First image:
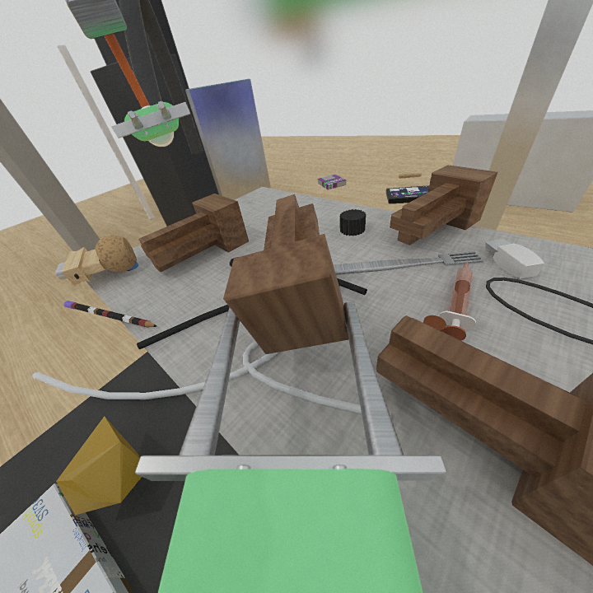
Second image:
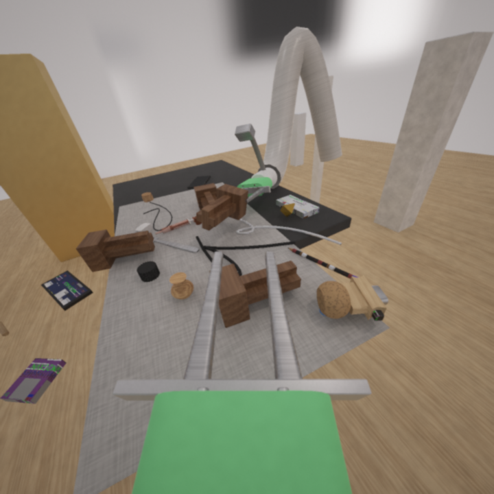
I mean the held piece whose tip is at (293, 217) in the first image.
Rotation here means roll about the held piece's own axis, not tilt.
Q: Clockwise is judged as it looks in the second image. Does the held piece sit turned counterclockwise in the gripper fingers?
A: No
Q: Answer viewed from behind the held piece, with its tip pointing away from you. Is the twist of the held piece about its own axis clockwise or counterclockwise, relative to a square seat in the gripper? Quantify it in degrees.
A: 18° counterclockwise
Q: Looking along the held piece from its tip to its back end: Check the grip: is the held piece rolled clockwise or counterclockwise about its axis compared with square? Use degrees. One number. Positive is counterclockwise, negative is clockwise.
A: -18
